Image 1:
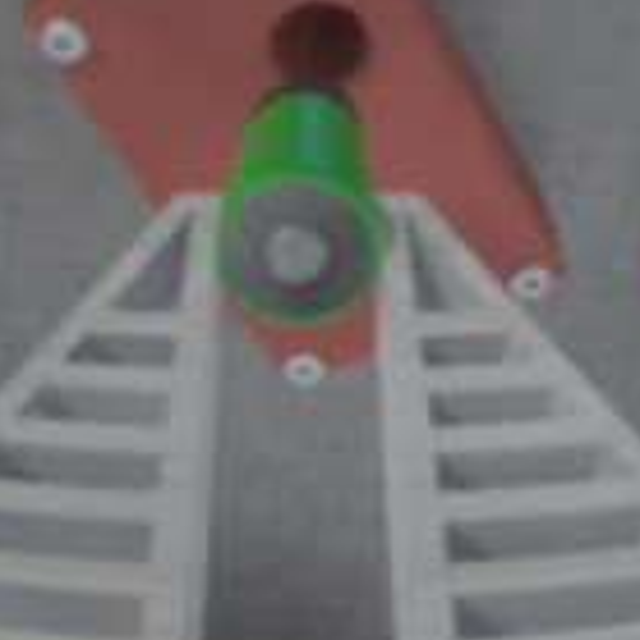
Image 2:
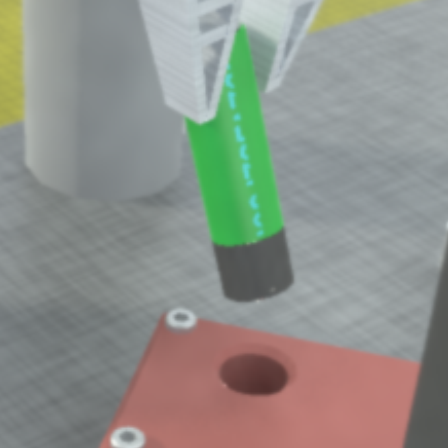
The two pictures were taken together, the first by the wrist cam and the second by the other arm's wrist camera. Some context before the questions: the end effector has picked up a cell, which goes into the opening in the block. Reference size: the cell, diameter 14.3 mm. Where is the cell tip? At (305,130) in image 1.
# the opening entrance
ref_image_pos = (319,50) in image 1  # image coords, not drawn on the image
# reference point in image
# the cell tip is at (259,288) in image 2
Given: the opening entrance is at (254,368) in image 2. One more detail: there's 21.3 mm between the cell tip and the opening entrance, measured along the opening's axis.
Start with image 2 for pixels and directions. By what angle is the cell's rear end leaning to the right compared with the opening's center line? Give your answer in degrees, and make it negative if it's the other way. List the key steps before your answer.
Tip at (259,288)
30 mm back along its center line: (228,141)
If it were straight, that would be at (276,151)
The difference has a component of 49.4 px to the left
At about 5.4 px/mm, that's 49.4 / 5.4 = 9.1 mm
Its rear end leans asin(9.1 / 30) = 18° that way, so its tip points to the right
=> -18

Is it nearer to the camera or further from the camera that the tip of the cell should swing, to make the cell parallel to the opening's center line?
Further

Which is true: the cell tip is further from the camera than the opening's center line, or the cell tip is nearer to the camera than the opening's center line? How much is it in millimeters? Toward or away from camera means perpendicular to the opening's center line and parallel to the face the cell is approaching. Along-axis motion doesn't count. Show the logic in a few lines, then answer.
Image 2: tip at (259,288), opening at (254,368)
Image 1: tip at (305,130), opening at (319,50)
Let g be the gap along the axis, d the offset away from image 2's camera, and s the offset to the right in image 2
s ≈ -1.2 mm
In image 2 it looks 15.9 mm out along the axis: 0.79 g + 0.61 d = 15.9
In image 1 it looks 10.4 mm out along the axis: 0.49 g - 0.48 d + 0.72 s = 10.4
Solving: g = 21.4 mm, d = -1.6 mm
=> Nearer, 1.6 mm
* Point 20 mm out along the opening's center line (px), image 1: (321,125)
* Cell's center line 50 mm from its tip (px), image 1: (296,251)
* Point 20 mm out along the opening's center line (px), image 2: (264,289)
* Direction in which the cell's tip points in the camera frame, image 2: [0.23, 0.85, 0.47]
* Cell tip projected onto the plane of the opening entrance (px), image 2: (248,372)
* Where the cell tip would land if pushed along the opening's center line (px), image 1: (305,50)

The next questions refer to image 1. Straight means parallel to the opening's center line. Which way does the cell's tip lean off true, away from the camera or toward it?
Away

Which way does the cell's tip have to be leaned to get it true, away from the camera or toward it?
Toward
